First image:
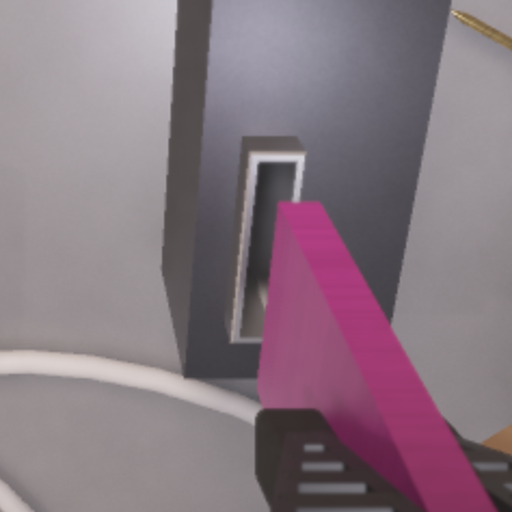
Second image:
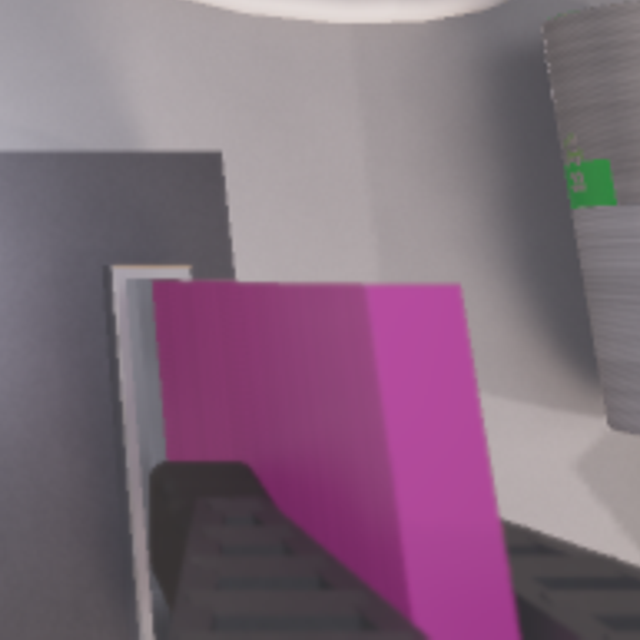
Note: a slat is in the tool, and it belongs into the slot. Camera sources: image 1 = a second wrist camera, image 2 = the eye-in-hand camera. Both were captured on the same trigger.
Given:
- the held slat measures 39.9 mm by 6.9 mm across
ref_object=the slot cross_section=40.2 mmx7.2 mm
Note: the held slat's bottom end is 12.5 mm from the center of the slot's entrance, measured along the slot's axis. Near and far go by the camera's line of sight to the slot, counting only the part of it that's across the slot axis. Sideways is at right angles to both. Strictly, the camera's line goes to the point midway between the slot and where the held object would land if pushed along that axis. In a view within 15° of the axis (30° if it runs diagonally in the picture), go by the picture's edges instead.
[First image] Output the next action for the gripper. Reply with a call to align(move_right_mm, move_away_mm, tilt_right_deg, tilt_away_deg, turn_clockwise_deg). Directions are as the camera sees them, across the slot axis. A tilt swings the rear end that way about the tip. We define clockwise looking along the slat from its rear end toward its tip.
align(0.0, 0.0, 0, 0, 0)
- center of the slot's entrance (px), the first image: (267, 253)
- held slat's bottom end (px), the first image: (286, 299)
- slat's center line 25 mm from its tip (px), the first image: (336, 418)
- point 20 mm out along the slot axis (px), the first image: (299, 330)
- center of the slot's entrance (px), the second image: (168, 451)
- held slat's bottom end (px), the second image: (197, 467)
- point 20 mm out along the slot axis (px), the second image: (217, 477)
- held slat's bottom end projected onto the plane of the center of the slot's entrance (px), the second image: (168, 451)
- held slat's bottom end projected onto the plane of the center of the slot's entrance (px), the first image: (267, 253)
